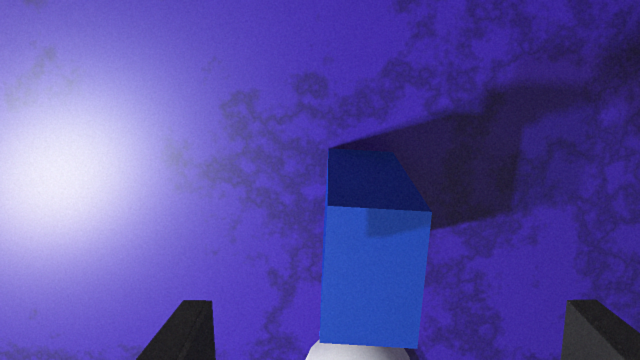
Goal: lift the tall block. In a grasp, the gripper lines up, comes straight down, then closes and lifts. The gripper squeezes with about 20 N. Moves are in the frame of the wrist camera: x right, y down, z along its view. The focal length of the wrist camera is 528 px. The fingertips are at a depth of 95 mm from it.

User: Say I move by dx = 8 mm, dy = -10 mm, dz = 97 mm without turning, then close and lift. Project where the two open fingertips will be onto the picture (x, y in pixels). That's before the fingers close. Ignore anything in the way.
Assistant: (290, 236) and (461, 236)

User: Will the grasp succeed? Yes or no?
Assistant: Yes
